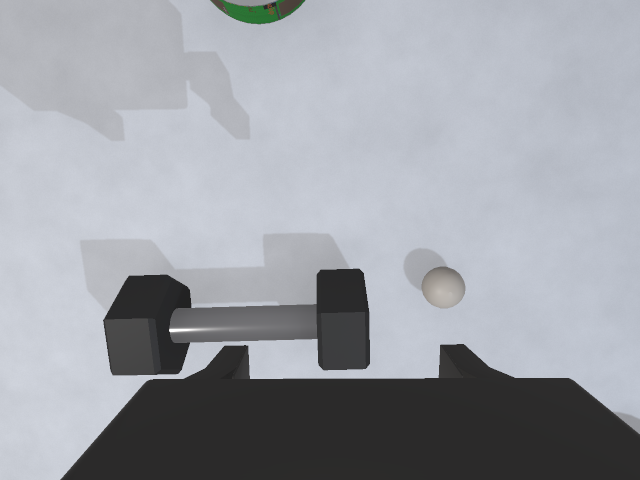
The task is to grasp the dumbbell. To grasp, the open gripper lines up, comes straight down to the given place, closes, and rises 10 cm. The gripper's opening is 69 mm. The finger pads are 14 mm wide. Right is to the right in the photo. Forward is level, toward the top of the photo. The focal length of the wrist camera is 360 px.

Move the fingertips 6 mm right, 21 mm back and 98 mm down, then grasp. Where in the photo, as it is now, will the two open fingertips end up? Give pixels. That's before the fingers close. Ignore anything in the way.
[290, 315] and [397, 315]

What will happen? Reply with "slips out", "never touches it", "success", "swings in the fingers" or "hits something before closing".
slips out

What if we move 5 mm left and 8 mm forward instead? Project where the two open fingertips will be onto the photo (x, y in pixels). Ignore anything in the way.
[235, 342] and [427, 342]

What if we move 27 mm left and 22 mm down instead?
[197, 336] and [359, 335]

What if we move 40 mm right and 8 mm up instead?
[361, 375] and [564, 374]

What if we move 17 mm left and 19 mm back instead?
[205, 410] and [390, 410]

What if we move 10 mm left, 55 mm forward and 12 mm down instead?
[223, 209] and [410, 207]

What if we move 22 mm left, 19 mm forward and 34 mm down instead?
[214, 284] and [368, 283]

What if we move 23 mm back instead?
[251, 420] and [435, 419]

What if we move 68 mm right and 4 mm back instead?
[436, 375] and [628, 374]
